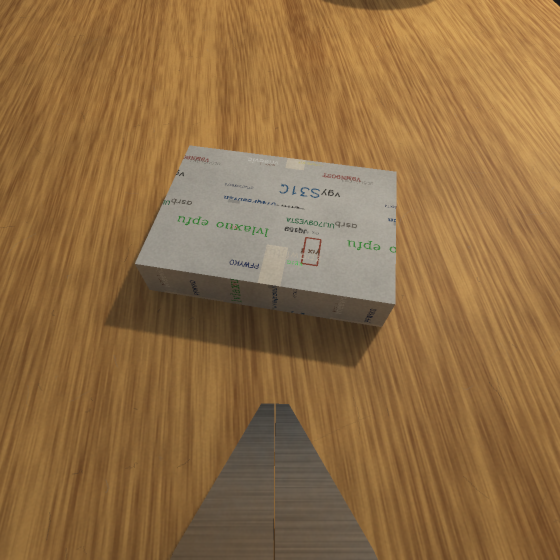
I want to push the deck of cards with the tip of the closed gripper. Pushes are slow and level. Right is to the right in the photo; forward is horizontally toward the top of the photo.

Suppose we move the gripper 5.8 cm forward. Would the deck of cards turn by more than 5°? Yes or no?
No

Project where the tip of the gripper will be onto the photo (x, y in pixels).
[277, 247]
